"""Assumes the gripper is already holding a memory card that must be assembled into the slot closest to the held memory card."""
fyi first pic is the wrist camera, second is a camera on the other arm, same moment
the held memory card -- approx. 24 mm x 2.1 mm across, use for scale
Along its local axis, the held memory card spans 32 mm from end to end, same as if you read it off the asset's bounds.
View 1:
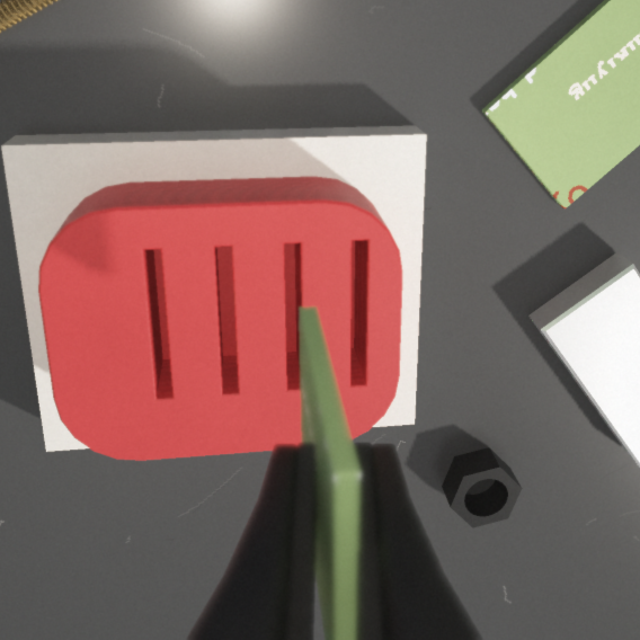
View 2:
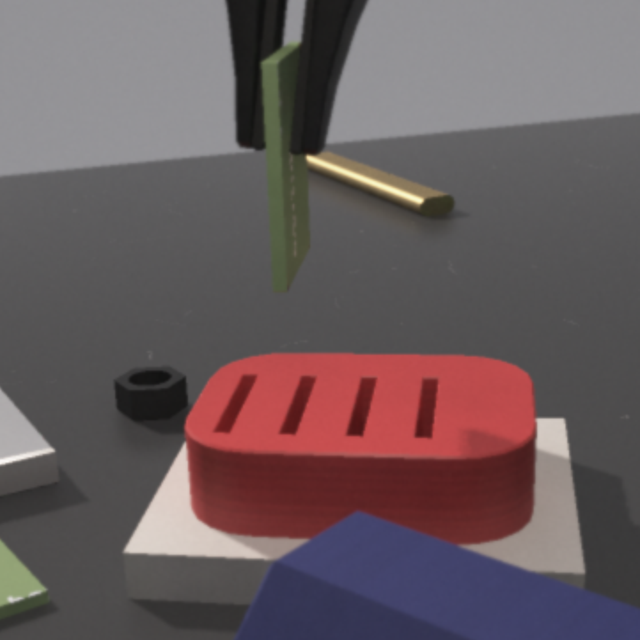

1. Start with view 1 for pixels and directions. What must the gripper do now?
It's lined up and straight, so slide it straight in.
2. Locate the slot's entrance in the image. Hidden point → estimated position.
(293, 319)
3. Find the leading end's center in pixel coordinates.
(308, 394)
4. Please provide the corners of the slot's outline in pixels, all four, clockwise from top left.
(283, 243), (301, 242), (303, 389), (286, 390)
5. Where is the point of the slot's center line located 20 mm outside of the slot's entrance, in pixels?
(306, 387)
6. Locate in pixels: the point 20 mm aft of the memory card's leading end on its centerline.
(328, 500)
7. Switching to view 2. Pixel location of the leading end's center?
(292, 269)
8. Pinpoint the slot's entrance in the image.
(299, 403)
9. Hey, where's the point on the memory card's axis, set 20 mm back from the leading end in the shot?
(287, 136)
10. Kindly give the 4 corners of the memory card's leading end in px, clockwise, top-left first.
(297, 248), (310, 248), (287, 293), (272, 293)
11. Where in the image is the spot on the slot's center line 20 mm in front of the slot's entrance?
(294, 281)
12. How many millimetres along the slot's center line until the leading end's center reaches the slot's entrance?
21.8 mm
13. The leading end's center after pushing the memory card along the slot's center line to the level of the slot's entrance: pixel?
(298, 403)
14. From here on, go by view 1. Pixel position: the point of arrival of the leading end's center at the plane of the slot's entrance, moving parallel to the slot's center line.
(294, 319)
